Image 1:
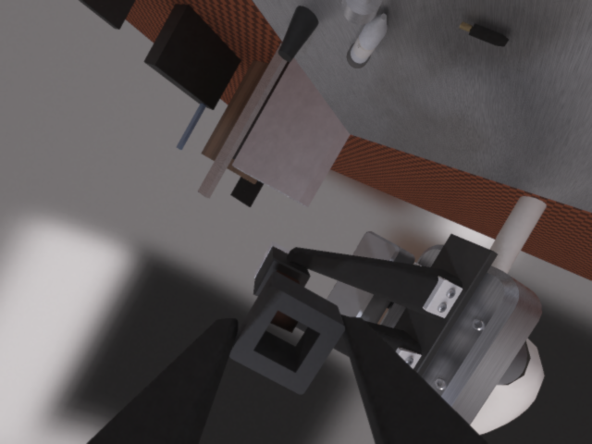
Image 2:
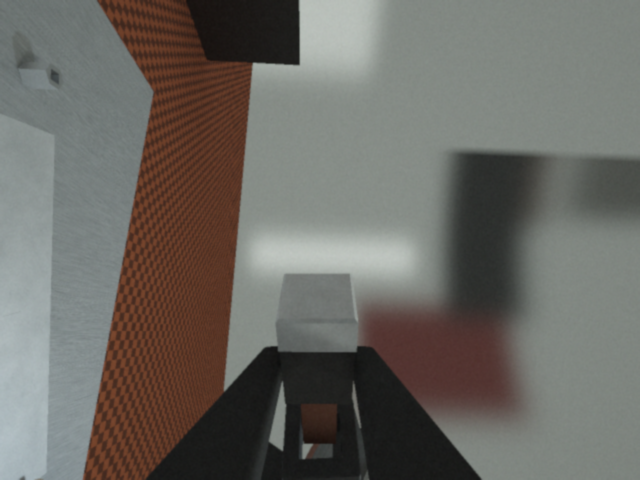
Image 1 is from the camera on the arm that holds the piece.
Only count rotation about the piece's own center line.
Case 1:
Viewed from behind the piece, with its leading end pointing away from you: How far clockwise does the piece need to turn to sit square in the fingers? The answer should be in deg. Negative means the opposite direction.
-30.9

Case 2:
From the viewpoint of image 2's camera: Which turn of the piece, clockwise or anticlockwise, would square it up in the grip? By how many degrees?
Clockwise, 30.9°

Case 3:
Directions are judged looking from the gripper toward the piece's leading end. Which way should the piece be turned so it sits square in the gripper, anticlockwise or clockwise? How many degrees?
Anticlockwise, 30.9°
